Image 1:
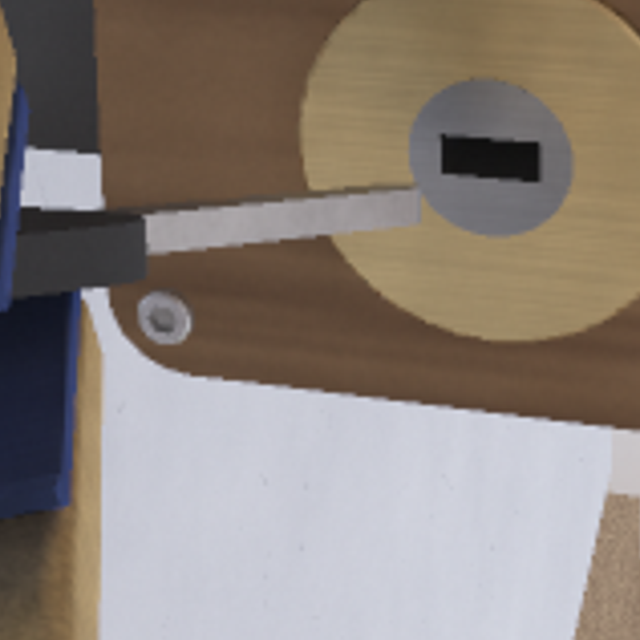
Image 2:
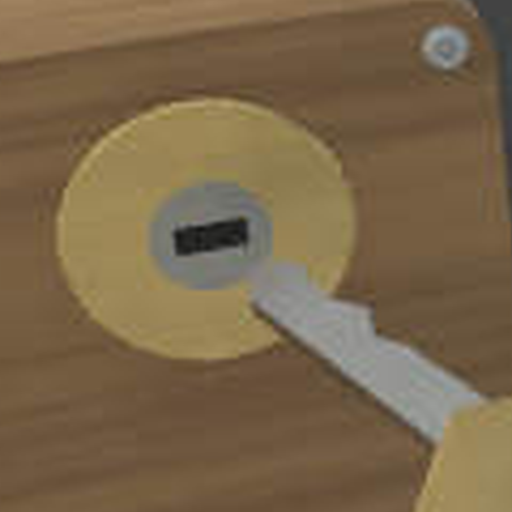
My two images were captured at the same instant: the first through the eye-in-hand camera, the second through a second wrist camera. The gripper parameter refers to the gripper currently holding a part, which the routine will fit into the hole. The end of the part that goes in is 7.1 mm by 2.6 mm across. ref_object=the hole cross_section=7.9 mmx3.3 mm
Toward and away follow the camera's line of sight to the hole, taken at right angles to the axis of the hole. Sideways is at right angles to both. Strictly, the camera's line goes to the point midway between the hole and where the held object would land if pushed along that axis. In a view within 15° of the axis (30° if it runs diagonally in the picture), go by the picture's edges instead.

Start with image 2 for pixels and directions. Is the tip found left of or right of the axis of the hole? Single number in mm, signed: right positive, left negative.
4.0
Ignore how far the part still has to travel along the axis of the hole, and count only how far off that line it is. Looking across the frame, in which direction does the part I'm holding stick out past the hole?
To the right.
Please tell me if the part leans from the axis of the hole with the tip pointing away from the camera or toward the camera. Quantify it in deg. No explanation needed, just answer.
15.9° toward
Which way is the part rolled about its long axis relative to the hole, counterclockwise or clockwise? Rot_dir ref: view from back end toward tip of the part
Counterclockwise
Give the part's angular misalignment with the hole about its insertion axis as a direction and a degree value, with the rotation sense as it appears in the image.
anticlockwise 10.3 deg
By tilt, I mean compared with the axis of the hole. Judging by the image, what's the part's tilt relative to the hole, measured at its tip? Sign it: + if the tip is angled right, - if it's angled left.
-29.1°
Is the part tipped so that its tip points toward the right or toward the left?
Its tip points toward the left.
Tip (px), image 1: [410, 202]
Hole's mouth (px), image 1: [490, 158]
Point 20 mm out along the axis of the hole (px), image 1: [434, 260]
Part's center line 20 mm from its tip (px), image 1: [215, 221]
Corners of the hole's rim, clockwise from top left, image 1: [440, 134], [539, 142], [539, 182], [440, 173]
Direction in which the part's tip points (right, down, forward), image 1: [0.75, 0.05, 0.66]
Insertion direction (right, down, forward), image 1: [0.32, -0.22, 0.92]
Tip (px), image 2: [260, 272]
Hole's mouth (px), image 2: [211, 236]
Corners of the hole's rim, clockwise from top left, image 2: [171, 229], [245, 216], [250, 243], [177, 256]
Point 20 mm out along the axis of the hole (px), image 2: [230, 326]
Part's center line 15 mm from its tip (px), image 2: [355, 344]
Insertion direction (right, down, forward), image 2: [-0.32, -0.44, 0.84]
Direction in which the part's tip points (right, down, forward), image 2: [-0.75, -0.47, 0.46]
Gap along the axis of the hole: 10.1 mm
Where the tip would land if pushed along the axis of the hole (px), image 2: [249, 230]
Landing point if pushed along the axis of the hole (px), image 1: [439, 153]
